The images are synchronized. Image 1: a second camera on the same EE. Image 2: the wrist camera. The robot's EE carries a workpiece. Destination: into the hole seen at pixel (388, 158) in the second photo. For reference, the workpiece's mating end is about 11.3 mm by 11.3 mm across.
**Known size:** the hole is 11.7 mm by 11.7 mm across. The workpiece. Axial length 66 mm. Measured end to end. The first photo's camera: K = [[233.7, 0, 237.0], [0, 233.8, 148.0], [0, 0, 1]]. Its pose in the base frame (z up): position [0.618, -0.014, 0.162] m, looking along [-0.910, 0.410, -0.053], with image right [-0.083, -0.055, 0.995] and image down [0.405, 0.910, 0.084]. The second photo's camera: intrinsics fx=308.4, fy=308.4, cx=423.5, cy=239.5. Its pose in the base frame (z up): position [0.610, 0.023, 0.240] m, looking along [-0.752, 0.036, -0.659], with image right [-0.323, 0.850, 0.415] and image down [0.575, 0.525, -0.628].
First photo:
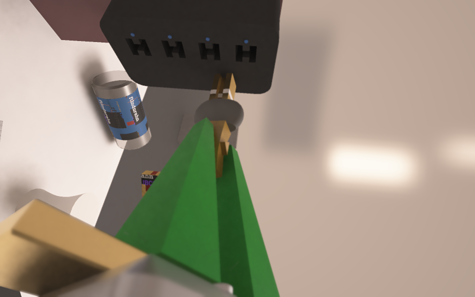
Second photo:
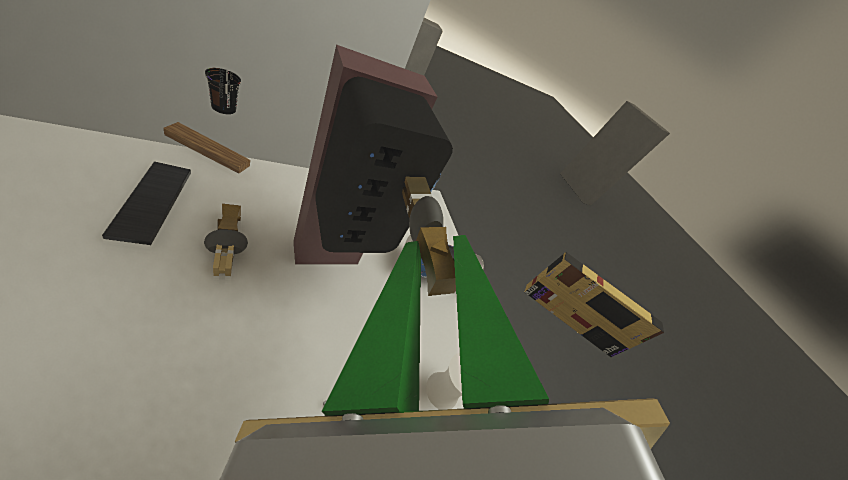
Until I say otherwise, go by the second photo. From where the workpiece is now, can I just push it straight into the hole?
Not yet. Tilt the workpiece's rear end 3 degrees right, pivoting on its tip. Turn it 12 degrees clockwise, as seen from its rear end. Shift the workpiece 7 mm left and 22 mm towards the camera. Then slide it straight in.

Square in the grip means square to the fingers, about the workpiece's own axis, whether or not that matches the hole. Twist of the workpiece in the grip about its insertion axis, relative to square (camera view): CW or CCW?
CW

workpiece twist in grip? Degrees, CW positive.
+25°
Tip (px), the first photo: (225, 79)
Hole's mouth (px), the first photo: (245, 54)
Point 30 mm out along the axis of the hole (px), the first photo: (241, 96)
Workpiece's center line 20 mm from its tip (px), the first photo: (221, 103)
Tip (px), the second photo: (413, 184)
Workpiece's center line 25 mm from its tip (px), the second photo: (423, 217)
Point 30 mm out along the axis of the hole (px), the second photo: (403, 199)
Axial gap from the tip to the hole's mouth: 2 mm
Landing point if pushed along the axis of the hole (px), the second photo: (412, 181)
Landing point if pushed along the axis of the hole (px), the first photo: (226, 76)

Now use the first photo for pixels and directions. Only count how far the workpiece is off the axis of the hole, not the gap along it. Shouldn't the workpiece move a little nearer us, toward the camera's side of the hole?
Yes

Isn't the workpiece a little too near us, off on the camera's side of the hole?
No
